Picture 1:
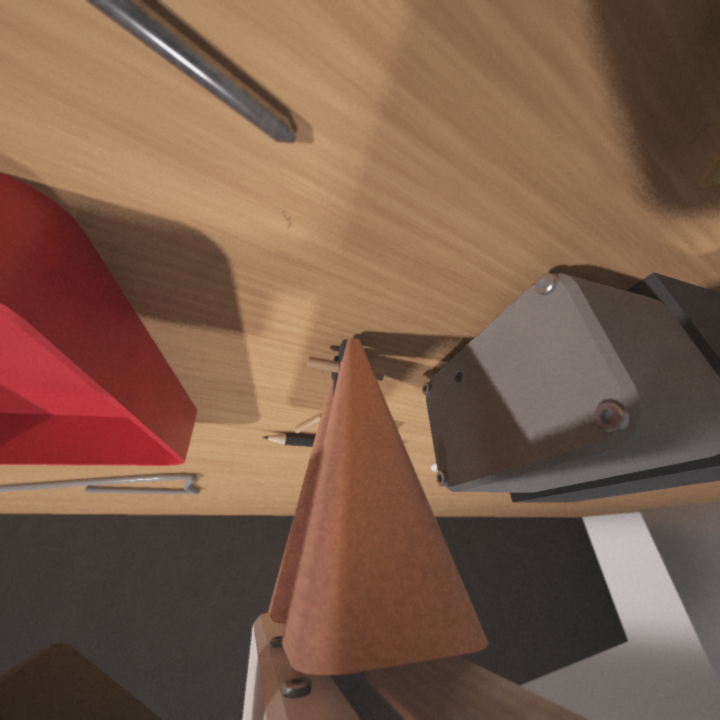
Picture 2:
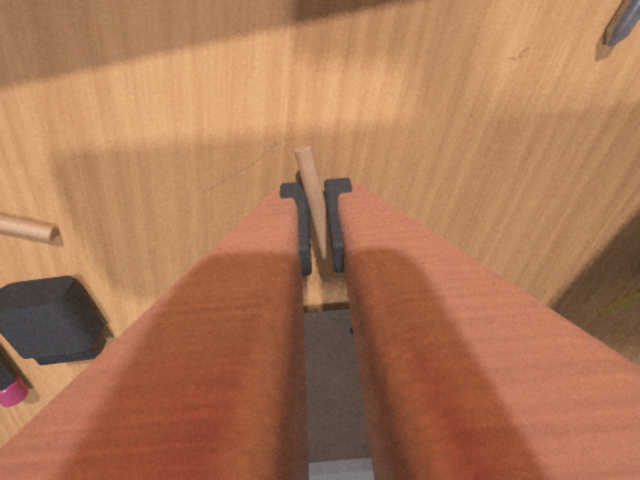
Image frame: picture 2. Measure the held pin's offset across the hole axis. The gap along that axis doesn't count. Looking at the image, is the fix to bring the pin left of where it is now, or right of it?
The fix is to bring it right.
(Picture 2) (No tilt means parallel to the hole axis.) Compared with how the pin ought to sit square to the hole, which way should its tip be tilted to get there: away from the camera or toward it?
Away from the camera
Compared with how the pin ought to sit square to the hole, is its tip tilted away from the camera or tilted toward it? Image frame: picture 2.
Toward it
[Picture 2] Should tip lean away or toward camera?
away
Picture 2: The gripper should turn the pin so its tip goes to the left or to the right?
So the tip goes to the left.
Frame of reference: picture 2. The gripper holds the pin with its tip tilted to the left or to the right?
The tip is tilted to the right.
